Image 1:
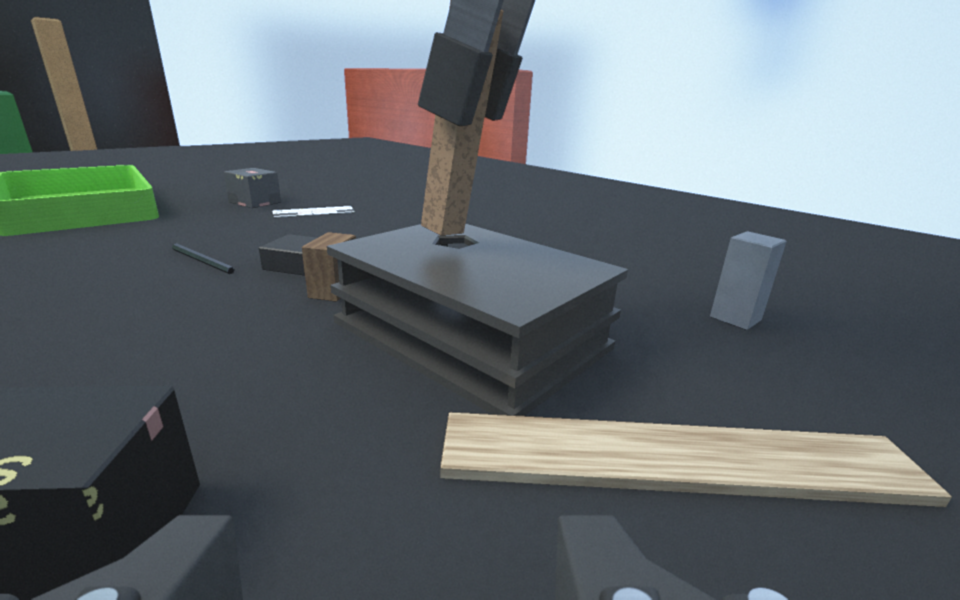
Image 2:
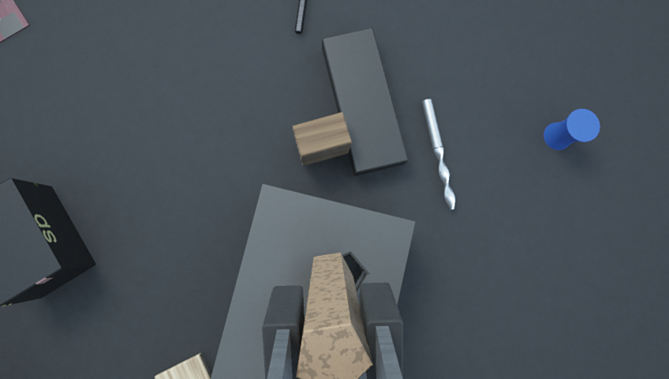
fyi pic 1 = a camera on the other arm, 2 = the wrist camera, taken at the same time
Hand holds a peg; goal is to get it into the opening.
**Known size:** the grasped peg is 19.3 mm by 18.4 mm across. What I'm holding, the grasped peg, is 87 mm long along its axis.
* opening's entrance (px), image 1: (454, 241)
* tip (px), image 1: (443, 227)
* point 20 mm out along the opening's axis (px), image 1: (455, 198)
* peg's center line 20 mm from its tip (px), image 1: (449, 184)
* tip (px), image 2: (330, 272)
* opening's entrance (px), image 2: (344, 276)
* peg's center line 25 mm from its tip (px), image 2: (330, 288)
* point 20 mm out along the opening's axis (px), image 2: (347, 280)
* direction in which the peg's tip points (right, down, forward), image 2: [-0.01, -0.05, 1.00]
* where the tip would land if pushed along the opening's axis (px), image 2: (329, 271)
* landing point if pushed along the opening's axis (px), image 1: (442, 244)
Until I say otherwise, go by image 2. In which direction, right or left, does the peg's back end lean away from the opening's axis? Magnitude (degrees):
left, 1°
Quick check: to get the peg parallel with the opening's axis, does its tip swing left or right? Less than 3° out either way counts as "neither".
neither
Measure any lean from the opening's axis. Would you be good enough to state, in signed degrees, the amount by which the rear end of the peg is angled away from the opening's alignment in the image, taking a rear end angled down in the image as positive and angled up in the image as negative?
+10°
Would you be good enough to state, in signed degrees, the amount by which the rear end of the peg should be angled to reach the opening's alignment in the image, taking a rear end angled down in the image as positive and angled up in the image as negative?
-10°
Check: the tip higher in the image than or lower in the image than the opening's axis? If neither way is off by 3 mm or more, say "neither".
neither
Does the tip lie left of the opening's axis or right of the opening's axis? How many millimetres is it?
left, 6.9 mm
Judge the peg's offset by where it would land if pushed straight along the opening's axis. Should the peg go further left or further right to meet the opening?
right
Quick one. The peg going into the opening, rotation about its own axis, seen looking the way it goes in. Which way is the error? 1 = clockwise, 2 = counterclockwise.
1
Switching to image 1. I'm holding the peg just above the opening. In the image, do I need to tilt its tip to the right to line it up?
Yes
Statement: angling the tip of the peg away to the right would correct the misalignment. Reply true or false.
true
